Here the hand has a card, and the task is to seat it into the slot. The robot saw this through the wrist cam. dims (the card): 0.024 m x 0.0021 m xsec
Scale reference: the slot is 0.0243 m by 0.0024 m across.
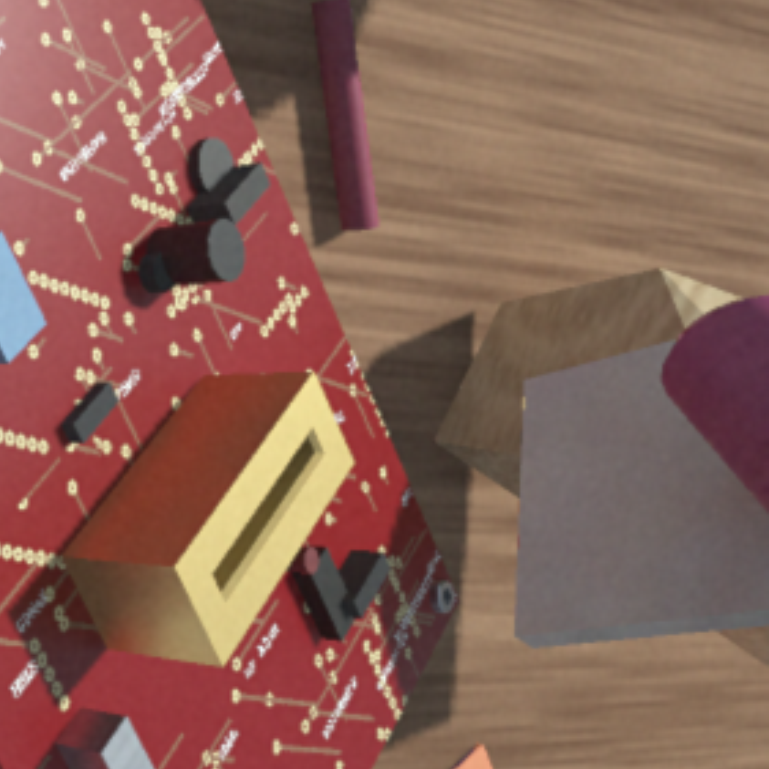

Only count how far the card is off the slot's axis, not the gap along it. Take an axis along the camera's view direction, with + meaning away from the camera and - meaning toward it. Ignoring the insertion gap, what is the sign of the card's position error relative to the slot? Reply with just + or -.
-

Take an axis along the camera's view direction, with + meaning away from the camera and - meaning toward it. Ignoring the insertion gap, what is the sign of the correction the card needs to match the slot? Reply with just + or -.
+

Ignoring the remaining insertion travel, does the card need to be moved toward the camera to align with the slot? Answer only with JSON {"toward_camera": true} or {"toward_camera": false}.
{"toward_camera": false}

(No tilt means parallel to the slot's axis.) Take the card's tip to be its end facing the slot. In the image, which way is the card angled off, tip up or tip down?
Tip down

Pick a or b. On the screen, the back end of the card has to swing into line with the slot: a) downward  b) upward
a

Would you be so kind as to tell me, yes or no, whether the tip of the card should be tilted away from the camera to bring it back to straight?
No

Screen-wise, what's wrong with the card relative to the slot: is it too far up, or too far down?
It's too far up on the screen.

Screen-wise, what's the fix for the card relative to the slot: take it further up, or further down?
Take it further down on the screen.

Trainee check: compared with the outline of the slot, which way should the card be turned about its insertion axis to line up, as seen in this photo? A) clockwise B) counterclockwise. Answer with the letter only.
A

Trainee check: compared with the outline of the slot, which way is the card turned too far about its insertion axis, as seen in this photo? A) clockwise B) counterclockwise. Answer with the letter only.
B
